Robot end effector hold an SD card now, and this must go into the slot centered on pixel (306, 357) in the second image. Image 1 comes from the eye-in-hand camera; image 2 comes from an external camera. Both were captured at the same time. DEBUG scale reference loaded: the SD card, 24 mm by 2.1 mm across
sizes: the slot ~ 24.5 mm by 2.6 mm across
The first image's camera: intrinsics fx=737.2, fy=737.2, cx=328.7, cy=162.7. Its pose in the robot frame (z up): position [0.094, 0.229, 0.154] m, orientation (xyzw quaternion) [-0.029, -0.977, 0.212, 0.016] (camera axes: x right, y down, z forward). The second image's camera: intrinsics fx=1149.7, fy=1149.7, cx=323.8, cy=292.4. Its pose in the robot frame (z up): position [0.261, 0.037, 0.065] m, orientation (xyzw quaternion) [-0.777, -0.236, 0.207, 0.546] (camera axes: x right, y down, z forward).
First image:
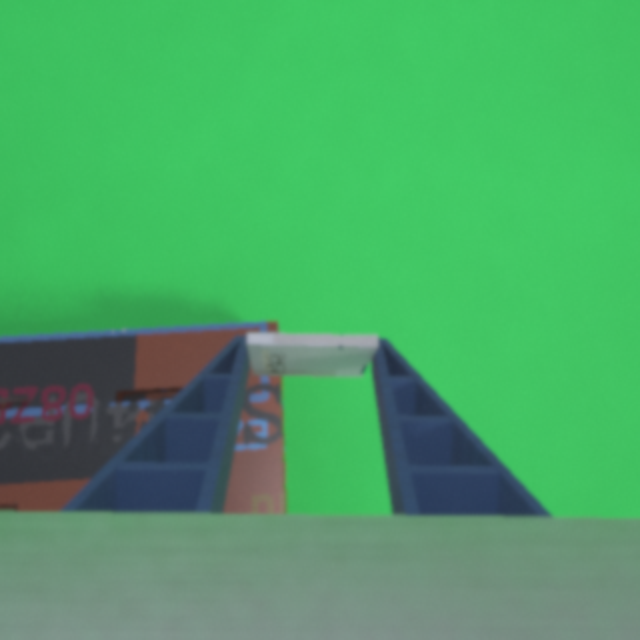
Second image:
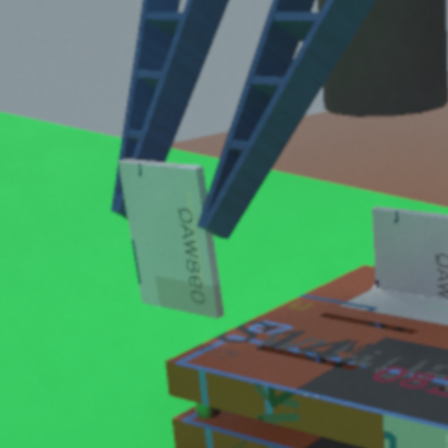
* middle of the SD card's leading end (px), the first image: (308,371)
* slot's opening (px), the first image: (170,393)
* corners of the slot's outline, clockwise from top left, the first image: (115,390), (224,384), (224,396), (115,402)
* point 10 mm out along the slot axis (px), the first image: (161,387)
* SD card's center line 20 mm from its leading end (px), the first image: (310,353)
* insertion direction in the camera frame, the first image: [-0.02, 0.41, 0.91]
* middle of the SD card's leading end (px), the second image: (182,309)
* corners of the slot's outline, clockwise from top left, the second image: (255,349), (263,345), (359,365), (352,370)
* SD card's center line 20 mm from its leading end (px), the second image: (168,219)
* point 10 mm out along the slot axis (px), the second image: (302,310)
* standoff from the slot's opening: 6 mm
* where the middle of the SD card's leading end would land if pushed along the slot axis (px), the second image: (185,335)
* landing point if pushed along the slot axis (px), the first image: (308,375)
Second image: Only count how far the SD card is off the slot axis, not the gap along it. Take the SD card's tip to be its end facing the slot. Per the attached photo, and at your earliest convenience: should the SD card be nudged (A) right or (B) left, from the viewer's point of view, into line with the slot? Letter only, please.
A
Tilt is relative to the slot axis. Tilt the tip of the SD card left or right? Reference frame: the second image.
Left
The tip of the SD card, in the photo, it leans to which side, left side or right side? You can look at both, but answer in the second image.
right
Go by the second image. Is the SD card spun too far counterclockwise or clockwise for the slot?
Clockwise
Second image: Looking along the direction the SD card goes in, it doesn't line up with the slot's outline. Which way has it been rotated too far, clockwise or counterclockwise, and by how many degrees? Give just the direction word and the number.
clockwise 4
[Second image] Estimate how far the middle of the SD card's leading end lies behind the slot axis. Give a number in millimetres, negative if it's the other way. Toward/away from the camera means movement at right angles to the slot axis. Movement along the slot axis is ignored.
20
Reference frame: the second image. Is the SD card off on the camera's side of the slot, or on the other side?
the other side
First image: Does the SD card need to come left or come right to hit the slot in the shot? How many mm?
Left, 31 mm
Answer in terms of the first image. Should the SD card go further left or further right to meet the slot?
left
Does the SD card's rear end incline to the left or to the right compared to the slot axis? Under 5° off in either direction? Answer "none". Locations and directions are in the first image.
none
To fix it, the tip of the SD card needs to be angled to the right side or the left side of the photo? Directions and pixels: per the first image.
It needs to be angled to the right side.
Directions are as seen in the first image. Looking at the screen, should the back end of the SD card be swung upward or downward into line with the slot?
downward
